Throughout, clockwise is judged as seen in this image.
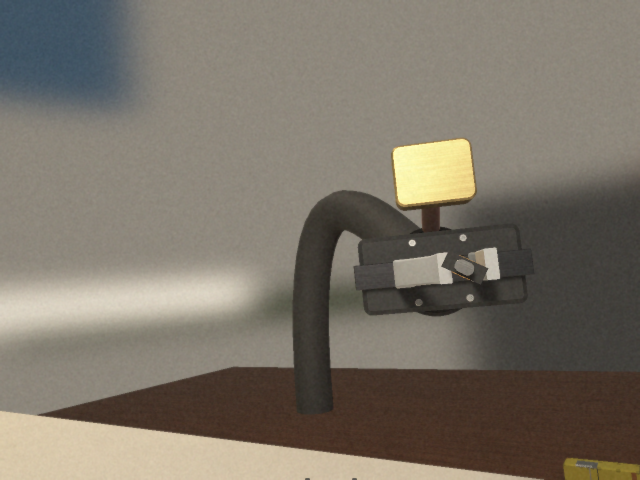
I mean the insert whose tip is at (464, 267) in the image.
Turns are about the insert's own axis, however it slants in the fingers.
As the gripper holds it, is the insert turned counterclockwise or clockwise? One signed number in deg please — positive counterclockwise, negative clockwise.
-31

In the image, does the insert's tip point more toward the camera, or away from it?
Toward

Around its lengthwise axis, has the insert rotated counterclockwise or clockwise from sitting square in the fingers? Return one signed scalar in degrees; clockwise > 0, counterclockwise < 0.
31
